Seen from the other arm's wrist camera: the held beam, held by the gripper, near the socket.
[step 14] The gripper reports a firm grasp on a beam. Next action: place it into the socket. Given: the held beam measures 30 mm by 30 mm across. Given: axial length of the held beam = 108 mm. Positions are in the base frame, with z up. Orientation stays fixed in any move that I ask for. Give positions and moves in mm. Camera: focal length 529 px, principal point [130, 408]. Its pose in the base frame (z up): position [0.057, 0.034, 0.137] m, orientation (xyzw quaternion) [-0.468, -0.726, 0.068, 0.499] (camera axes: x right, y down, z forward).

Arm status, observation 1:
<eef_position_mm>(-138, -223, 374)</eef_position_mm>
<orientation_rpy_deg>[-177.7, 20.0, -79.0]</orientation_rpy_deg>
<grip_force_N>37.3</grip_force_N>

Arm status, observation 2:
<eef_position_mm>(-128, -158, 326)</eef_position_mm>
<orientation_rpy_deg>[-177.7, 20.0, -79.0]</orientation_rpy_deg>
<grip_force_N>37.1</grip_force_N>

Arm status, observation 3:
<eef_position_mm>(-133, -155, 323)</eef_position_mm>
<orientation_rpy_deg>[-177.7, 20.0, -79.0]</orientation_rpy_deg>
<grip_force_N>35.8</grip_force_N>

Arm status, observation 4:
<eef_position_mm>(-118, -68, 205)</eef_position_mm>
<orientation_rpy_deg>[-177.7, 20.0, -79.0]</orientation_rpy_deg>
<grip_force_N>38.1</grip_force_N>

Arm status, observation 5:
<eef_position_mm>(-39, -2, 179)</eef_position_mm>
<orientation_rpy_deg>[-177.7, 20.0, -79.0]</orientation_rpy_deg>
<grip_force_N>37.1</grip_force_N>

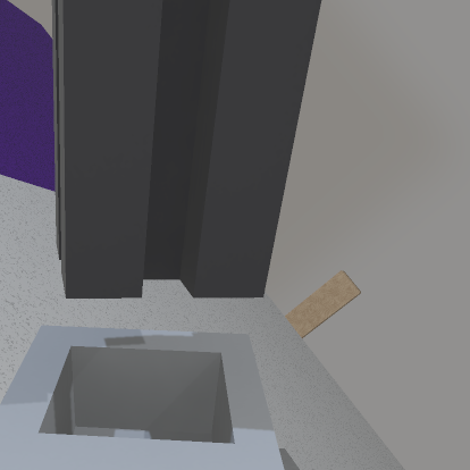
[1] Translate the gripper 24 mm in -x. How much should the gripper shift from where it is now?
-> (-24, 0, 0)

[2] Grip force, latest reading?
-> 37.1 N

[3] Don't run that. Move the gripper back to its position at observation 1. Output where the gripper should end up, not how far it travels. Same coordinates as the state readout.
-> (-138, -223, 374)

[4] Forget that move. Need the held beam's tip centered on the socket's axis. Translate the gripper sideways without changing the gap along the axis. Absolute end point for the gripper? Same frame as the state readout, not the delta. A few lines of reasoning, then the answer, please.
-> Now at (-39, -2, 179)
Move by (9, -1, 0)
x: -39 + 9 = -30
y: -2 - 1 = -3
z: 179 + 0 = 179
Final answer: (-30, -3, 179)
